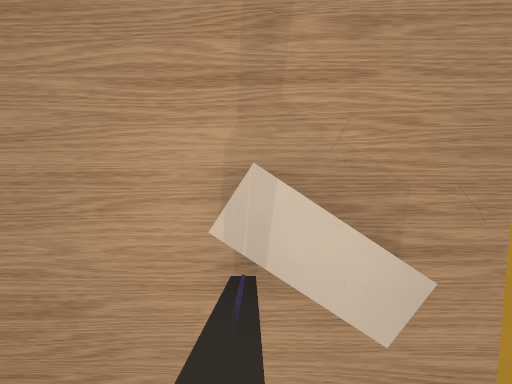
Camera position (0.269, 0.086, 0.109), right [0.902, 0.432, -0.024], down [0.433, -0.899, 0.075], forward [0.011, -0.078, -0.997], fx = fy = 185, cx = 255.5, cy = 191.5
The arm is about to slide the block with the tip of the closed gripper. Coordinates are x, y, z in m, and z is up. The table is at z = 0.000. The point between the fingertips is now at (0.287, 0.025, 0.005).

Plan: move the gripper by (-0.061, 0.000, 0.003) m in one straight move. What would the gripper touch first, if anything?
Nothing

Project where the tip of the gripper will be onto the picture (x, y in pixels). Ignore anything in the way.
(145, 241)
